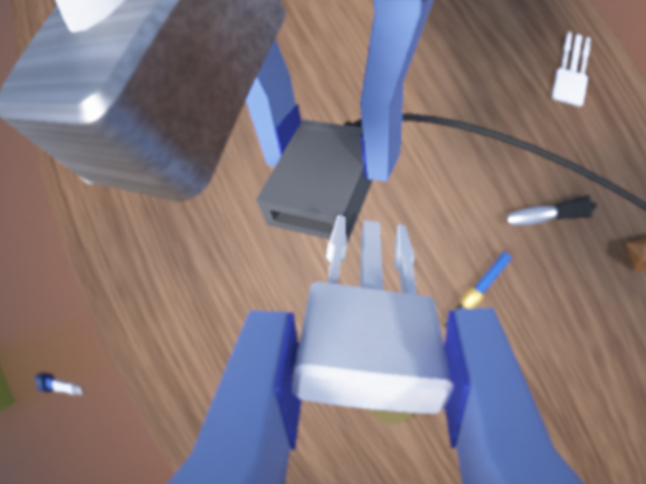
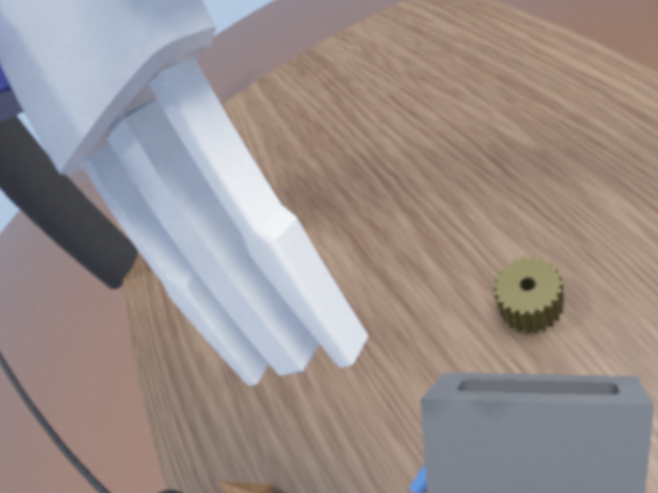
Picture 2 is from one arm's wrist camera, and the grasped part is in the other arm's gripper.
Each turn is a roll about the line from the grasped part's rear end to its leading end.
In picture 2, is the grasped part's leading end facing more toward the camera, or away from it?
away
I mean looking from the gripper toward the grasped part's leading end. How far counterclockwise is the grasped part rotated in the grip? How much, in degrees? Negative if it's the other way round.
-10
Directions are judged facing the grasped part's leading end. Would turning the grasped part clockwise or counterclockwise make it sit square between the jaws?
clockwise
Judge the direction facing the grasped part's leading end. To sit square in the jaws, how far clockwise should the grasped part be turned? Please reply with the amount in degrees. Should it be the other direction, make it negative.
10
